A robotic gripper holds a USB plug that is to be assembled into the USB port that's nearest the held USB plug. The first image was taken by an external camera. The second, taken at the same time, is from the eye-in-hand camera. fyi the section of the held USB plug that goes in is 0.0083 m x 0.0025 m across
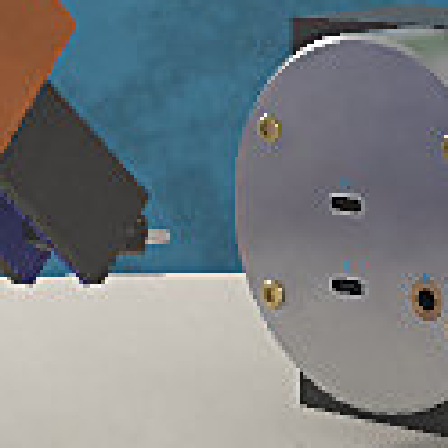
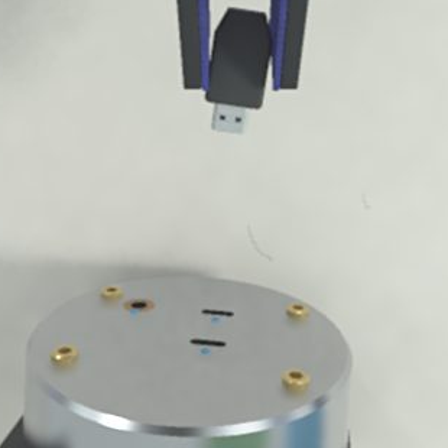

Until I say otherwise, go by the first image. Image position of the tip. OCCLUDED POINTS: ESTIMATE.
[157, 236]
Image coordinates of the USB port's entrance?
[346, 204]
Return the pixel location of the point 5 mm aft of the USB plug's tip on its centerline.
[136, 235]
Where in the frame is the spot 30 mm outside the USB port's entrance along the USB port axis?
[241, 221]
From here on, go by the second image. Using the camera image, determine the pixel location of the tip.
[228, 130]
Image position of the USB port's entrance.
[208, 343]
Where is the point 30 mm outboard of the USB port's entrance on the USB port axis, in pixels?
[213, 217]
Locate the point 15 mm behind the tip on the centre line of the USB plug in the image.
[238, 68]
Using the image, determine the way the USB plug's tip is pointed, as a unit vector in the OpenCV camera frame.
[-0.15, 0.96, 0.22]
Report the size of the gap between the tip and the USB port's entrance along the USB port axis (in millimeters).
50.3
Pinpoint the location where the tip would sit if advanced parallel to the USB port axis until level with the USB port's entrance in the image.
[218, 342]
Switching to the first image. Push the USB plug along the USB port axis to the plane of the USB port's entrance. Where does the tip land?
[337, 206]
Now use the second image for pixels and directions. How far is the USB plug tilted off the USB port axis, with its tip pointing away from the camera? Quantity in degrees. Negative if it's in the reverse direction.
10
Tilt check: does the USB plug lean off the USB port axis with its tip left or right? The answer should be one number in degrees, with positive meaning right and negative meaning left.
-6
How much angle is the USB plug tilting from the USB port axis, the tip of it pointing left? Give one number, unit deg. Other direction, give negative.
6
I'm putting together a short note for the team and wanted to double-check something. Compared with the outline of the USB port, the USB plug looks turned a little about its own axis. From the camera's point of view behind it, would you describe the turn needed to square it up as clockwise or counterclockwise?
Clockwise
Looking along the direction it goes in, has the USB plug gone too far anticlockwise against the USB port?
Yes
